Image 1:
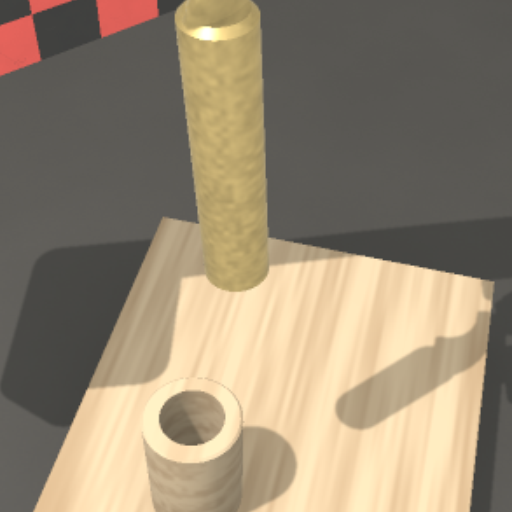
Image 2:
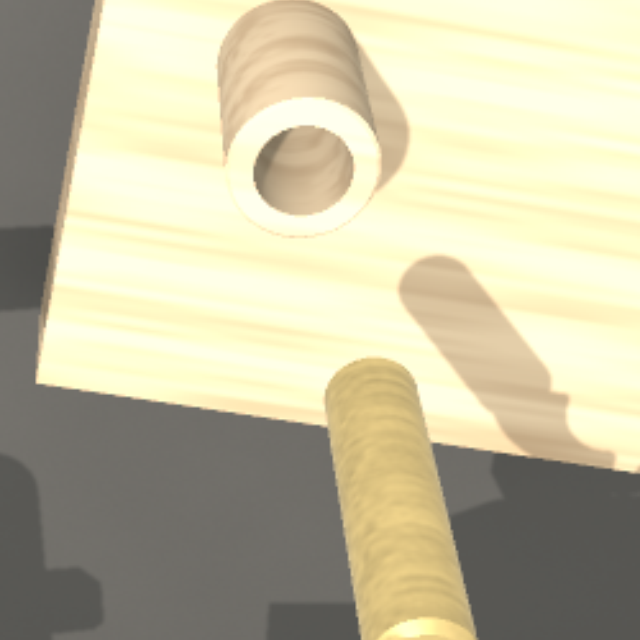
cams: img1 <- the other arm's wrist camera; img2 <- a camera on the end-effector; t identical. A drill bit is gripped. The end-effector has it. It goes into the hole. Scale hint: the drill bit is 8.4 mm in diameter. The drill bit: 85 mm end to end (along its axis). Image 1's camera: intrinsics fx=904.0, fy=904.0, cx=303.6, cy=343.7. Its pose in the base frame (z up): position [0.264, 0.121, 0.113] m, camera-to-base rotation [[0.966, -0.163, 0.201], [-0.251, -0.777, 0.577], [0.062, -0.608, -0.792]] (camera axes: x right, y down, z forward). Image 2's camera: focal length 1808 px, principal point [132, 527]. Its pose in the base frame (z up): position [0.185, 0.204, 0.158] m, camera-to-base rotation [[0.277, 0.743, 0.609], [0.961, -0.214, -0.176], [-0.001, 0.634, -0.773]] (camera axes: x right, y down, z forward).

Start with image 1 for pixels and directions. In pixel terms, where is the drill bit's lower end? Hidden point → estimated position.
[237, 271]

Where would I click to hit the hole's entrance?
[192, 417]

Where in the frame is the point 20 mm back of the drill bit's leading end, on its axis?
[228, 152]

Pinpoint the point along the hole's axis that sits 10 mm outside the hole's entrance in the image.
[189, 379]

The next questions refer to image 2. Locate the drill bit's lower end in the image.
[369, 392]

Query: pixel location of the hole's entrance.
[303, 171]

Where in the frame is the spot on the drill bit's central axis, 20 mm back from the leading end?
[395, 523]

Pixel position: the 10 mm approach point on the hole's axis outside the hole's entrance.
[311, 222]

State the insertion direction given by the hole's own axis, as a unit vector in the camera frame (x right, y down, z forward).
[0.00, -0.63, 0.77]

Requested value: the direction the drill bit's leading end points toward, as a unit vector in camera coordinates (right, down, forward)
[0.00, -0.59, 0.81]

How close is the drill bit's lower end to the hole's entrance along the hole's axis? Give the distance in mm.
29 mm

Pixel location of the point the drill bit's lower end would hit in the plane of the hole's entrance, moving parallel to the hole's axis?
[341, 228]

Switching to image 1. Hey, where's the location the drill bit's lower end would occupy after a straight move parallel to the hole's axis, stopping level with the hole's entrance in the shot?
[236, 396]

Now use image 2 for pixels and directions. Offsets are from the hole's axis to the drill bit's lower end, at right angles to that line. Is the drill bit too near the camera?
No

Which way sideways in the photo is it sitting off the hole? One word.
right

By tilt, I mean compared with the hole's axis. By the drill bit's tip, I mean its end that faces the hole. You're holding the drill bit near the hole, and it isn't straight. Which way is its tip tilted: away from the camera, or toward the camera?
away

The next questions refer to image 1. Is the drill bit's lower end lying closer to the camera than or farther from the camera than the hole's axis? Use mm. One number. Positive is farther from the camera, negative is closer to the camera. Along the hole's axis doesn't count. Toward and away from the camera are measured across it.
3

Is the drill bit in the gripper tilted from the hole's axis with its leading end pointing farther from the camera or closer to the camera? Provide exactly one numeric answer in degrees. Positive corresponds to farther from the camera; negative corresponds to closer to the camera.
0

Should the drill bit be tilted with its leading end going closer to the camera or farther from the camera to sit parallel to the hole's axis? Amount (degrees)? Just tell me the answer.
0°
